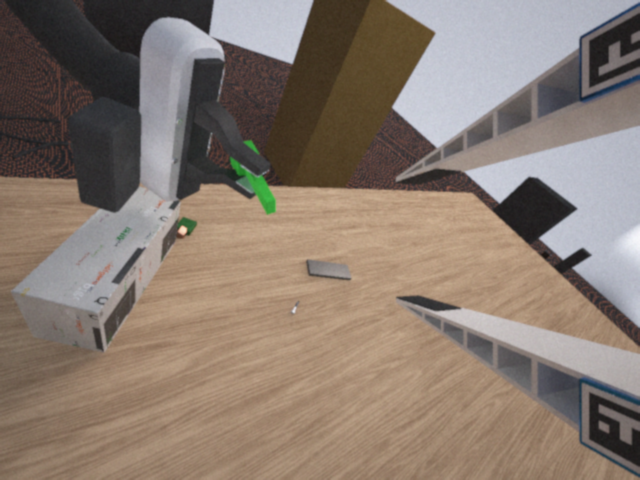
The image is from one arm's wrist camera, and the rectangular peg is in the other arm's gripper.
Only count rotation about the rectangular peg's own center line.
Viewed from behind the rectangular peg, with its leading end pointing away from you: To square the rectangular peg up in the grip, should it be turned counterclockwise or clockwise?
Counterclockwise

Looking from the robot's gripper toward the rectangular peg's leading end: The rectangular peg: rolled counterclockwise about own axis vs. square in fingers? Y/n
No

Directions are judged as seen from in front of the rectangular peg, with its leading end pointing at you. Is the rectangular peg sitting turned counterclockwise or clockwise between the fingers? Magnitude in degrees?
20.8° counterclockwise
